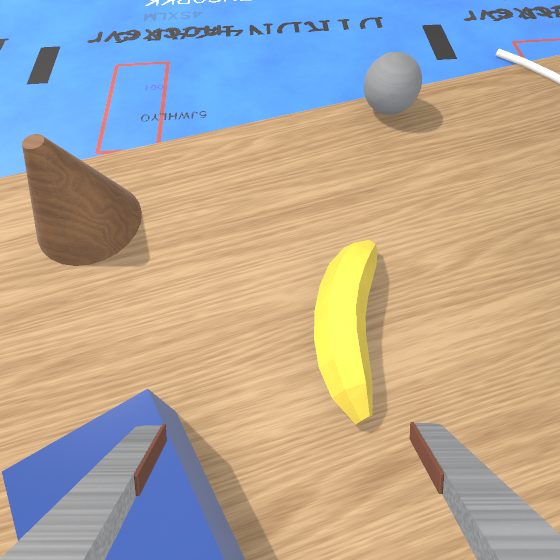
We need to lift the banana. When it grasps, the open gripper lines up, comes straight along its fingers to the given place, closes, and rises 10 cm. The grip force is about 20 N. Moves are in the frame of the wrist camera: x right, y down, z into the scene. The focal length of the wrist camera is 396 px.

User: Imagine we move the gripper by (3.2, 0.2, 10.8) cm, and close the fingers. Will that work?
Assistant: Yes

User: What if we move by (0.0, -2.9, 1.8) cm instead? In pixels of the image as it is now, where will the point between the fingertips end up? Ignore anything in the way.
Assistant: (286, 321)

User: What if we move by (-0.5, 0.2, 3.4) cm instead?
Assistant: (271, 401)

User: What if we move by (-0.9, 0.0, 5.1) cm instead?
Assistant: (263, 384)

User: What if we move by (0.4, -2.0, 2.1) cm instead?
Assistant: (297, 348)

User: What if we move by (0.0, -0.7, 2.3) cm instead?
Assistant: (286, 385)

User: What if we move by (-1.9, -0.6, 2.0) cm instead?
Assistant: (230, 391)

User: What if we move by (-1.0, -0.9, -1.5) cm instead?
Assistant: (248, 416)
